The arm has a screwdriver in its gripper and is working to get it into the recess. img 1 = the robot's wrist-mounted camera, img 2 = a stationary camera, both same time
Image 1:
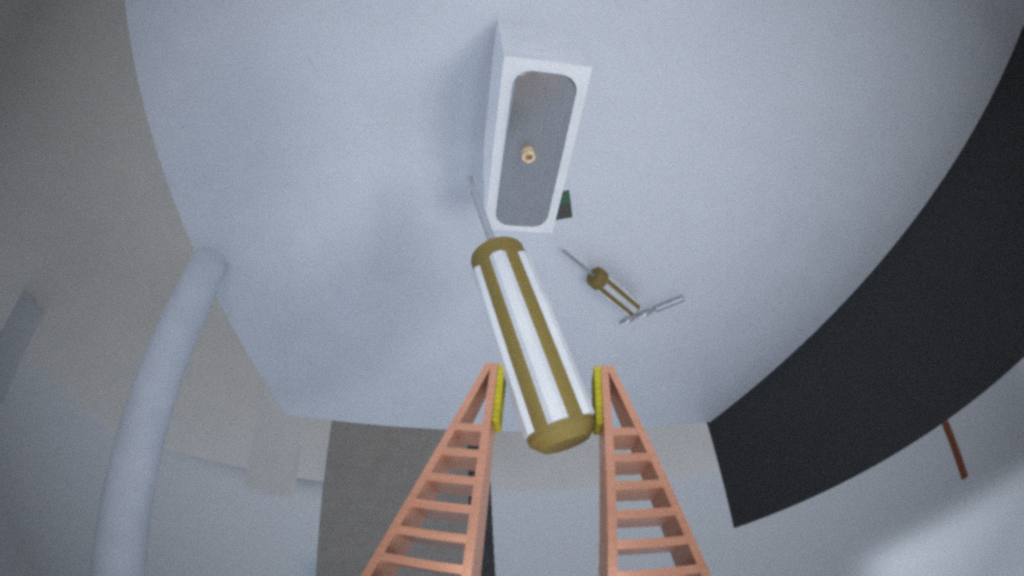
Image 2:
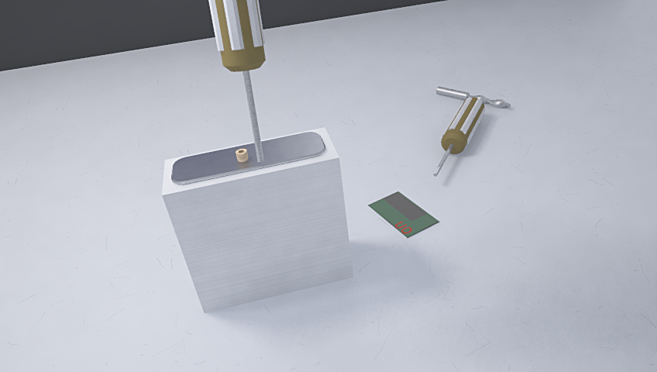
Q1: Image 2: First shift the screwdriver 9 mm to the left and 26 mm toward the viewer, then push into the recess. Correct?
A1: Not yet. That move goes the wrong way. Tilt the screwdriver's rear end 3° to the left and 13° toward the viewer, pivoting on its tip. Roll it 10° clockwise, as seen from its rear end. Shift the screwdriver 9 mm to the left and 26 mm away from the viewer. Then push it straight in.
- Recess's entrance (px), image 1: [528, 157]
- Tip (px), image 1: [469, 178]
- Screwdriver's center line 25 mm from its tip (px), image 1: [482, 214]
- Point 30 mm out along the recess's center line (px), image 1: [536, 195]
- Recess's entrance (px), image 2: [241, 151]
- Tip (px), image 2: [260, 161]
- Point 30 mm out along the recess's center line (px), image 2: [229, 100]
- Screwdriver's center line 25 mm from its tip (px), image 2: [252, 112]
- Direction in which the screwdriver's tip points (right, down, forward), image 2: [0.11, 0.93, 0.35]
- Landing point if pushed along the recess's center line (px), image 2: [263, 172]
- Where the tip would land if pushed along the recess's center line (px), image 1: [469, 170]

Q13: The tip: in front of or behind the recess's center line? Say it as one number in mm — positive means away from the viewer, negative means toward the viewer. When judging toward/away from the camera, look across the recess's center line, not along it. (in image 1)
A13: 5
